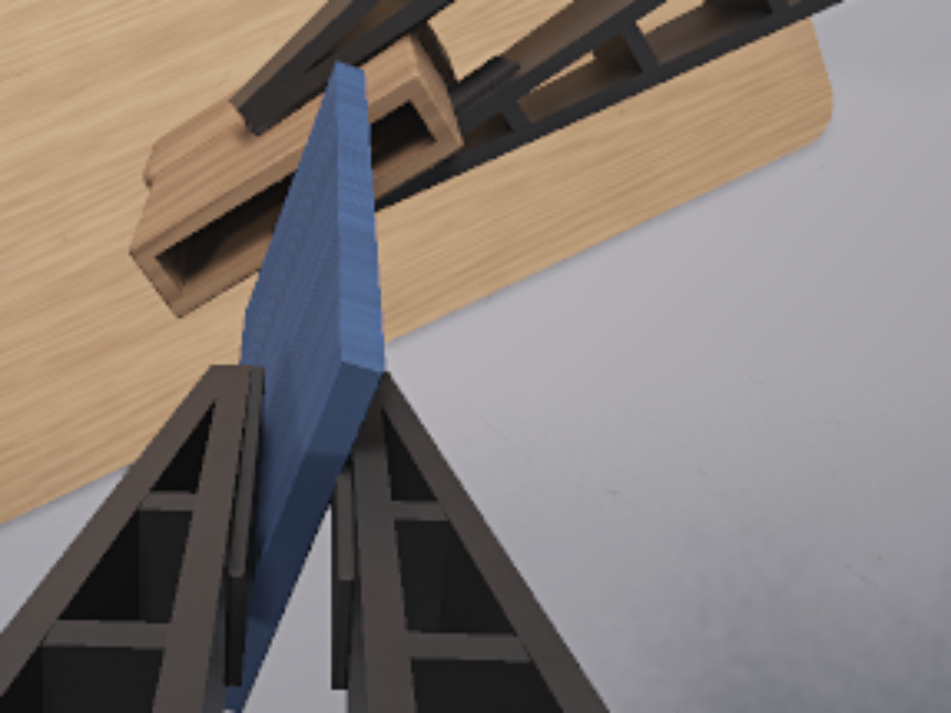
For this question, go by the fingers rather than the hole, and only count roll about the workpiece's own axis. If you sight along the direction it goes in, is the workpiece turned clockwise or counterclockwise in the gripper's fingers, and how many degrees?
Clockwise, 17 degrees

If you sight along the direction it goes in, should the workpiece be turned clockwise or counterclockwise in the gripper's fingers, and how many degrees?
Counterclockwise, 17 degrees

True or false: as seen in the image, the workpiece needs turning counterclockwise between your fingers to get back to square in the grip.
True

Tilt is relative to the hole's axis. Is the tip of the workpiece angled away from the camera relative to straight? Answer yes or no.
no

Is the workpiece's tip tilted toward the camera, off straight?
Yes.

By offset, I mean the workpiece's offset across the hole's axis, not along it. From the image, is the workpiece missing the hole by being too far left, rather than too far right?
No

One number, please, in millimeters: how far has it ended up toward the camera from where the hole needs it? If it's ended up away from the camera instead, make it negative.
+1.2 mm

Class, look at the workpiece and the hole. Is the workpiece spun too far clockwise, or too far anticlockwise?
anticlockwise

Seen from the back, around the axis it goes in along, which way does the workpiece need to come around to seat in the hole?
Clockwise

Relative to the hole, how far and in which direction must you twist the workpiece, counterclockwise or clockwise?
Twist it 38° clockwise.
